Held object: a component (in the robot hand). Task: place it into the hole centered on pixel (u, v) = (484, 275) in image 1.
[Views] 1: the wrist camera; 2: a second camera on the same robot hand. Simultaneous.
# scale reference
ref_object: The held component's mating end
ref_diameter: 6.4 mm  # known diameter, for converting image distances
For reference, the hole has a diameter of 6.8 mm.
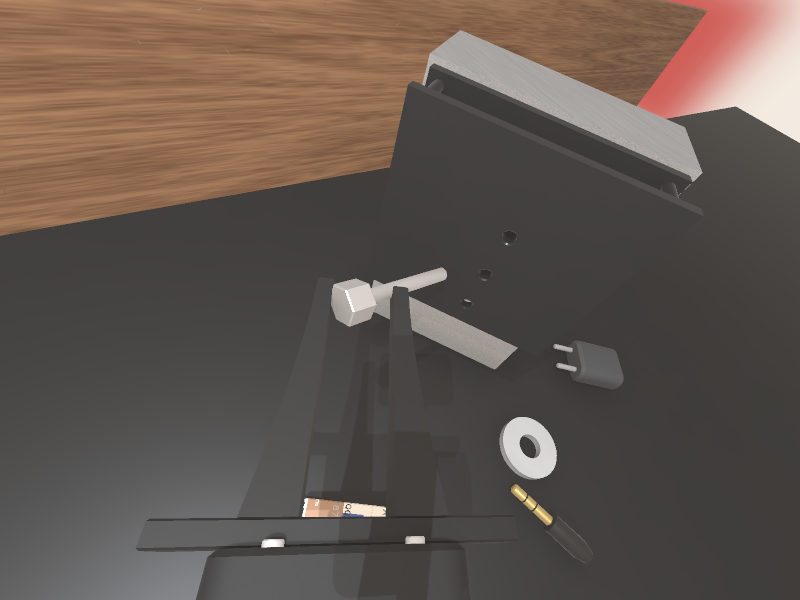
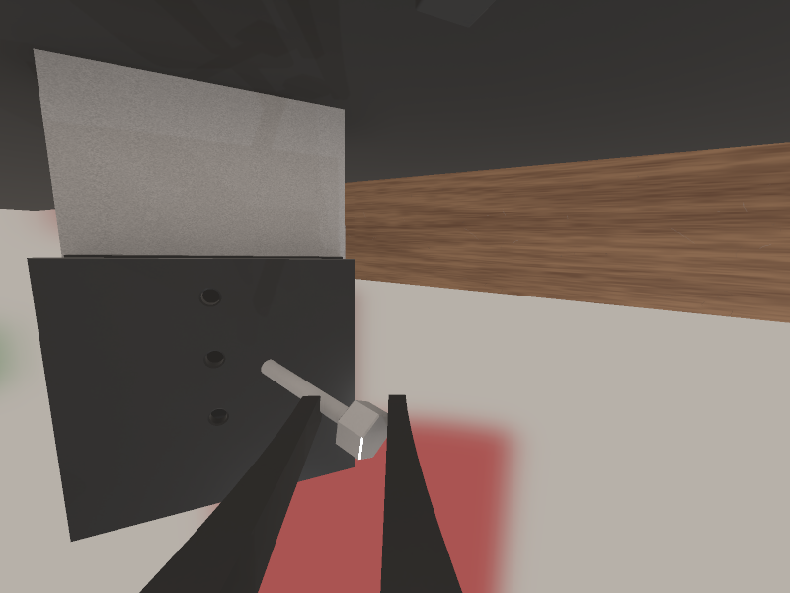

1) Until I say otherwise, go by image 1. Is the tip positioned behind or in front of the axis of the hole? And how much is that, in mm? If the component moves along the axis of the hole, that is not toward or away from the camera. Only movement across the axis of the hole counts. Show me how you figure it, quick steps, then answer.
Image 1: tip at (443, 273), hole at (484, 275)
Image 2: tip at (266, 365), hole at (214, 358)
Let g be the gap along the axis, d the offset away from image 1's camera, and s the offset to the right in image 1
s ≈ -19.8 mm
In image 1 it looks 5.3 mm out along the axis: 0.68 g + 0.73 d + 0.06 s = 5.3
In image 2 it looks -0.4 mm out along the axis: 0.32 g - 0.87 d + 0.37 s = -0.4
Solving: g = 13.0 mm, d = -3.2 mm
So: in front, 3.2 mm
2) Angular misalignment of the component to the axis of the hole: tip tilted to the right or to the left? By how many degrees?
right, 30 degrees
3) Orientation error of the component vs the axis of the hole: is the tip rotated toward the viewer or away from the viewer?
away
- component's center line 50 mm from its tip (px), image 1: (360, 299)
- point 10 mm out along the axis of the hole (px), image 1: (480, 288)
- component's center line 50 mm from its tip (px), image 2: (355, 423)
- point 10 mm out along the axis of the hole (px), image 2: (212, 367)
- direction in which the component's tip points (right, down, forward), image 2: [-0.81, -0.29, 0.51]
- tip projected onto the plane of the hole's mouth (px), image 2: (265, 356)
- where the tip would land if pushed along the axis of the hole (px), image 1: (450, 257)
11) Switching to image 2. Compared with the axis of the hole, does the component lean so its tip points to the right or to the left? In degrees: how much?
left, 32 degrees
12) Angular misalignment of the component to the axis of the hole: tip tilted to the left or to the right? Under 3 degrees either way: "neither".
left
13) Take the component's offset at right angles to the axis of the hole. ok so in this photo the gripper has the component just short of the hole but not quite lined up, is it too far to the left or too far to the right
too far to the right
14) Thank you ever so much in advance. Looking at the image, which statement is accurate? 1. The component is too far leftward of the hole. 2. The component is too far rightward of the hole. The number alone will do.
2
